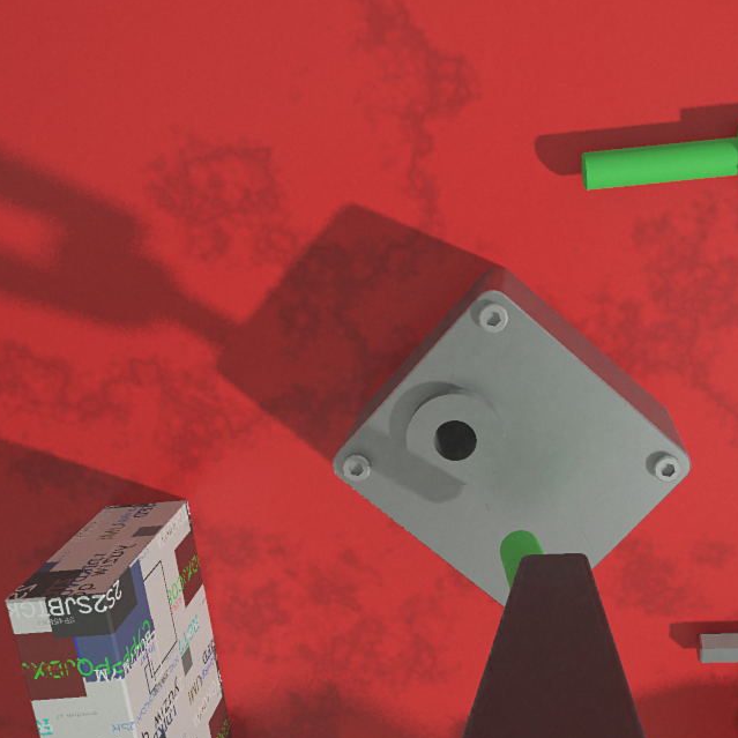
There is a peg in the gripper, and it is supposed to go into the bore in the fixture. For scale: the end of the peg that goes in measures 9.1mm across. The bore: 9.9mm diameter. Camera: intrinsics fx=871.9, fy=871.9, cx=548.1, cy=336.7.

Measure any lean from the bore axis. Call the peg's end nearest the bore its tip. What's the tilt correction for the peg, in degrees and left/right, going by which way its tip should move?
6.2° right
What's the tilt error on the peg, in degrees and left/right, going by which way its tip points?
6.2° left
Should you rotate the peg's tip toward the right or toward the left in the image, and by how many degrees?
Toward the right, 6.2°
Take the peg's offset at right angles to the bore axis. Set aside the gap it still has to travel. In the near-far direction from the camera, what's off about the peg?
It's too far from the camera.
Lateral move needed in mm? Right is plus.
-17.2 mm
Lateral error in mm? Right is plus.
17.2 mm
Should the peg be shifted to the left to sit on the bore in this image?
Yes
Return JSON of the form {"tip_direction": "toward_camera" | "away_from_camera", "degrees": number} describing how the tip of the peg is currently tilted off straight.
{"tip_direction": "away_from_camera", "degrees": 10.6}
